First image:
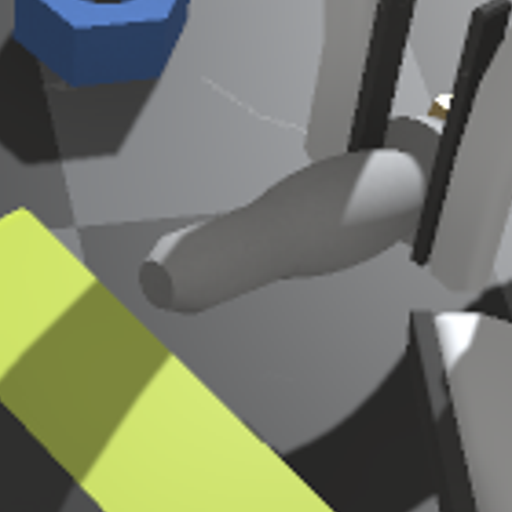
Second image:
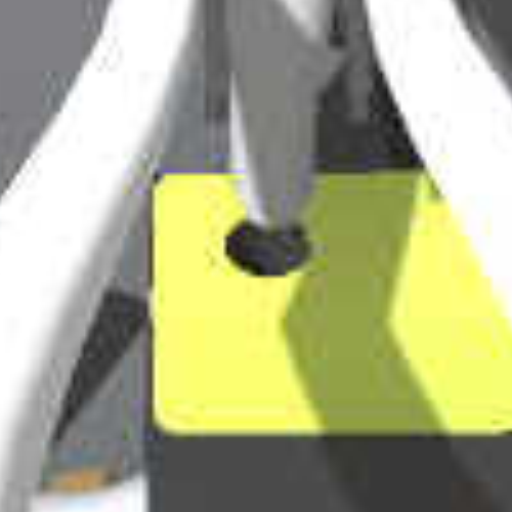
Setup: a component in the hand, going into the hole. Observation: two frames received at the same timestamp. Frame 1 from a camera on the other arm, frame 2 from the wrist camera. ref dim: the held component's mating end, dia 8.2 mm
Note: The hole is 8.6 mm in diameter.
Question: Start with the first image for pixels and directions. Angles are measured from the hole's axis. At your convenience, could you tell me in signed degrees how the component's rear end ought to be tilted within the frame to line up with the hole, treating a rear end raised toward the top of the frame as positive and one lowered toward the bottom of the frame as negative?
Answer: +7°

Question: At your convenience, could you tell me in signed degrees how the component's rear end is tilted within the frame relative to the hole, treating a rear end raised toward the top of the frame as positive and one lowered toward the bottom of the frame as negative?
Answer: -7°

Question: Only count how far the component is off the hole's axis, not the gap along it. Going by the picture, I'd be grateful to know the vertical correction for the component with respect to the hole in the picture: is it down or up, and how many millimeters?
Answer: Down, 1.7 mm

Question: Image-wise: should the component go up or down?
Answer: Down

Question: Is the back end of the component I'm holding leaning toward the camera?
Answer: No.

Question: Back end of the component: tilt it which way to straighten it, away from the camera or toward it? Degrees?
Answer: Toward the camera, 11°

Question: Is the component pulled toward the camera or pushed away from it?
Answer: pulled

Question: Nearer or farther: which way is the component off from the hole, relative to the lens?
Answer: Nearer

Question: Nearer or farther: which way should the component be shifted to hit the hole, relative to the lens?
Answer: Farther
